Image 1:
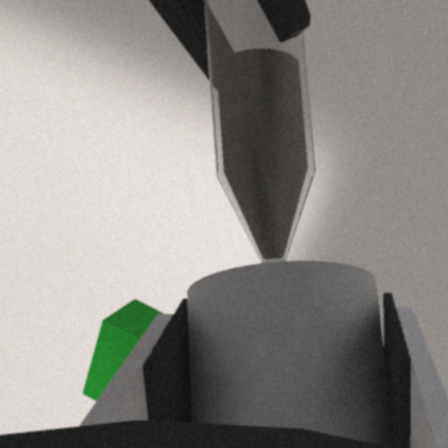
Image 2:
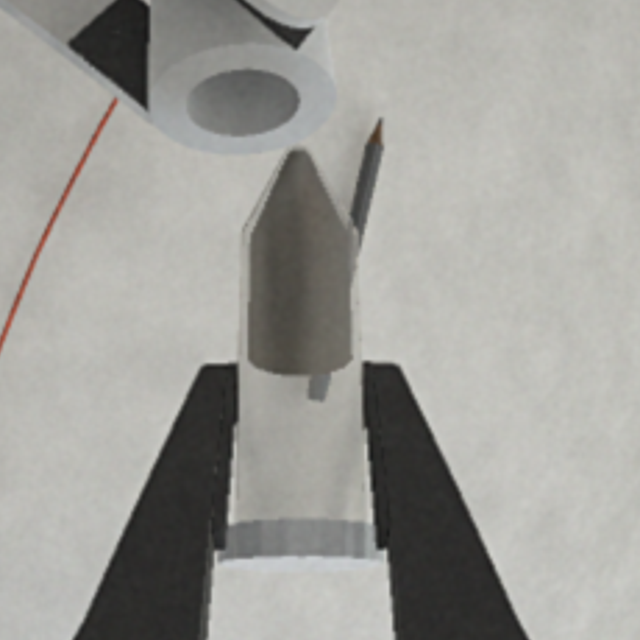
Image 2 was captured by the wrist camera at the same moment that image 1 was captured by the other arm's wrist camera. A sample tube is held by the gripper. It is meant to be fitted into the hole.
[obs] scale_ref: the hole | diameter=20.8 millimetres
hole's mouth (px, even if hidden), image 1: [282, 289]
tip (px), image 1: [273, 261]
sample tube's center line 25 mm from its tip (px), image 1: [263, 139]
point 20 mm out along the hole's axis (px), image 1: [275, 186]
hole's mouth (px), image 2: [242, 104]
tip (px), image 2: [298, 152]
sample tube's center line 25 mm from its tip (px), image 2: [299, 273]
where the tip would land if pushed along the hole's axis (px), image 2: [294, 114]
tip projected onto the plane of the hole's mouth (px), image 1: [276, 304]
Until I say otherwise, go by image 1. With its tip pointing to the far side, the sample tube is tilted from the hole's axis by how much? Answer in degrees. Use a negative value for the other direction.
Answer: 6
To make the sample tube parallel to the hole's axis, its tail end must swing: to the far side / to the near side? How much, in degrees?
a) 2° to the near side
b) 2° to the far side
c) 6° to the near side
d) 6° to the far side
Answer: d
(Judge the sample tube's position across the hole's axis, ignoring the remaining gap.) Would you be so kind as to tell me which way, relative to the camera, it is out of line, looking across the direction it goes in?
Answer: Away from the camera
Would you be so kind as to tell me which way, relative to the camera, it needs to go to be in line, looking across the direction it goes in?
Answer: Toward the camera
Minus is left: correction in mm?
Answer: 1 mm
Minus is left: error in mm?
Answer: -1 mm
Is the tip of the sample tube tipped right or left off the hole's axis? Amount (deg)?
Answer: 1° right
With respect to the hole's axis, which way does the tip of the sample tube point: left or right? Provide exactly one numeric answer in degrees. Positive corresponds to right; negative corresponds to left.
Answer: 1
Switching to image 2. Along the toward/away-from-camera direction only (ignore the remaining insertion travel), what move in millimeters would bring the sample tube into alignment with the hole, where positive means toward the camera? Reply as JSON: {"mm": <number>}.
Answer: {"mm": 4}
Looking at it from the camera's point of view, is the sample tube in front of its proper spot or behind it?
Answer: behind
